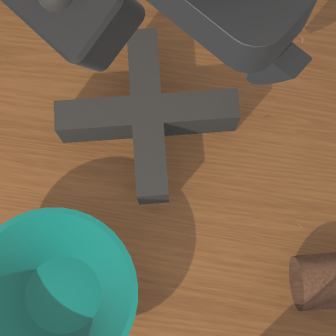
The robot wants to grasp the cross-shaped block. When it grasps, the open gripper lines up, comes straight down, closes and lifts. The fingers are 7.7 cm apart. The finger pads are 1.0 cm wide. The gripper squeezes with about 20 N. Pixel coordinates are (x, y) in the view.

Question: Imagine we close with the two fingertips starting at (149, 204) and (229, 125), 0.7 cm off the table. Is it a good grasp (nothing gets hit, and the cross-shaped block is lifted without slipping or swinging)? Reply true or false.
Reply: false
